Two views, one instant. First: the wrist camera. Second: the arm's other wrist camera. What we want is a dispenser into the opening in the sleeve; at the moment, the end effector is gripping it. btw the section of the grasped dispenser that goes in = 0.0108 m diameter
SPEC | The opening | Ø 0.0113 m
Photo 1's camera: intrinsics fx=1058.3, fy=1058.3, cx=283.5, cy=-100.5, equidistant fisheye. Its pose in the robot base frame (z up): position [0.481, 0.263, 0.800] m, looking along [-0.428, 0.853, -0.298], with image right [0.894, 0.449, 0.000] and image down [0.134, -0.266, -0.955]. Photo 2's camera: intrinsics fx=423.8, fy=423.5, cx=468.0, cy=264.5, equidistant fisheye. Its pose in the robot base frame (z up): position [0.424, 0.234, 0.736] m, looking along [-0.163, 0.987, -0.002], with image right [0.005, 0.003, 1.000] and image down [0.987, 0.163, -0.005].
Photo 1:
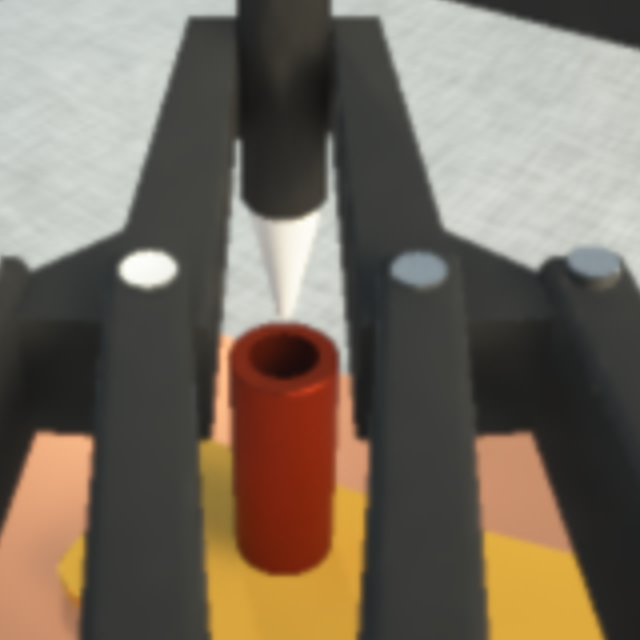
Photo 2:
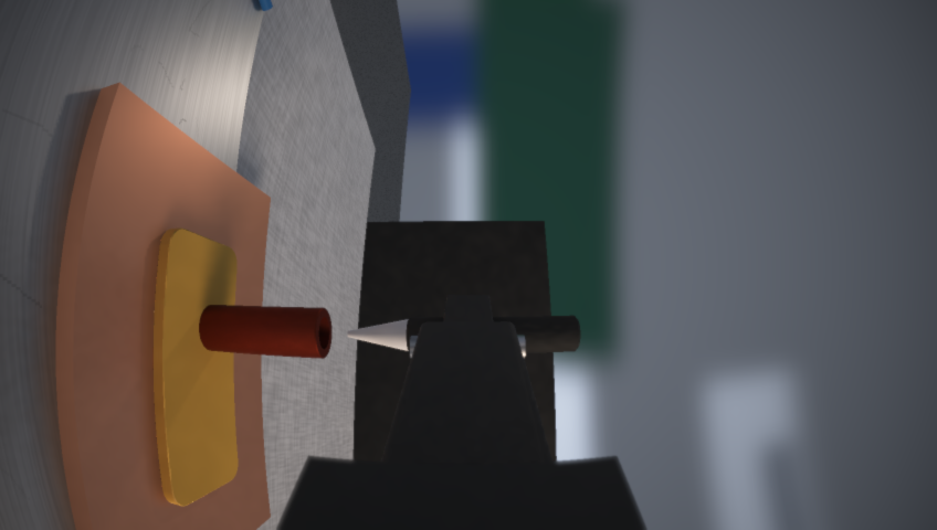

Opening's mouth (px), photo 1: x=283, y=355
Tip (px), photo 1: x=284, y=313
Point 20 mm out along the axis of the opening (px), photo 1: x=283, y=256
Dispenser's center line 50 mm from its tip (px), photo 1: x=283, y=17
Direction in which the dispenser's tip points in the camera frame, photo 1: [0.00, 0.95, 0.30]
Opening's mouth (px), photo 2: x=324, y=333
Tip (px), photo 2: x=348, y=333
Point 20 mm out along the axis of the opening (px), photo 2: x=379, y=334
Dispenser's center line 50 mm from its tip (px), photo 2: x=494, y=335
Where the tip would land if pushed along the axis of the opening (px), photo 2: x=324, y=333
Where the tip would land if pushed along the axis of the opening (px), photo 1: x=284, y=355
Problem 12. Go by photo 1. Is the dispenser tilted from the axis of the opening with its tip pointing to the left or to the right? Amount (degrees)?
0°
